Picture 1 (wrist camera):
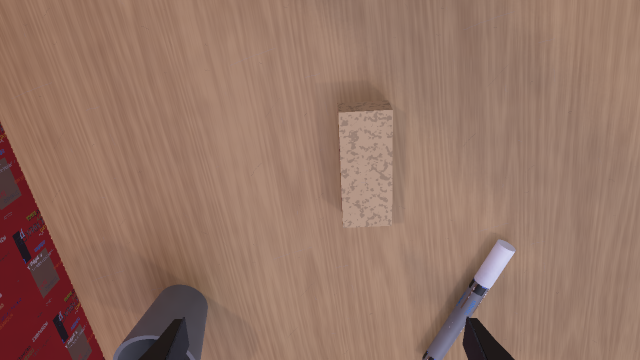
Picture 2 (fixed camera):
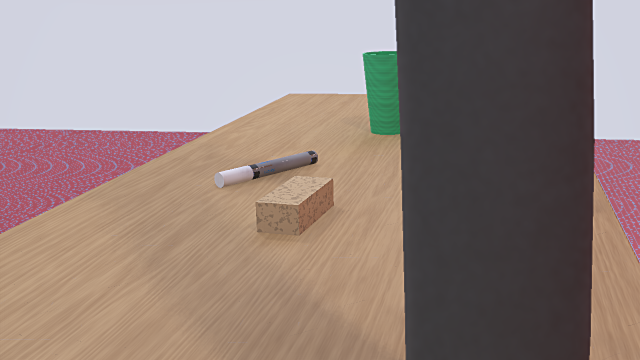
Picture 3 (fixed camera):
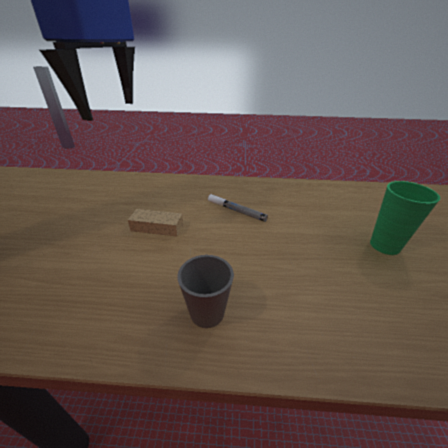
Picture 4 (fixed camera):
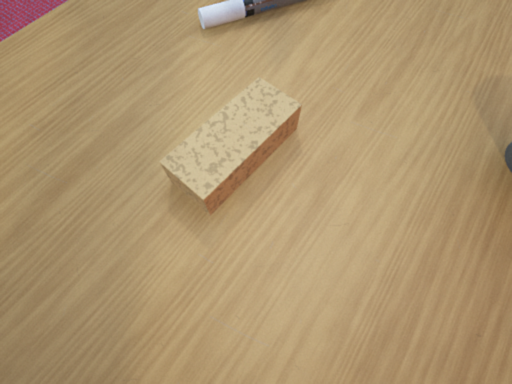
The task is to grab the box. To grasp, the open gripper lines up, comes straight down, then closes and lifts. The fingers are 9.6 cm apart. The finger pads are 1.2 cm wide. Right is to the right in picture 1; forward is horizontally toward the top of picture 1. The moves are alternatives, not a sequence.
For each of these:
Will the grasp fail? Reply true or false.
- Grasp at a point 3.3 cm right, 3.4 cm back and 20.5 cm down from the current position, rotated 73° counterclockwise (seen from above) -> true
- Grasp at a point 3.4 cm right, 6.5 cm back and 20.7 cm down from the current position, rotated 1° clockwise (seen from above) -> false
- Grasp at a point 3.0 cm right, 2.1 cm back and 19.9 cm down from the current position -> false
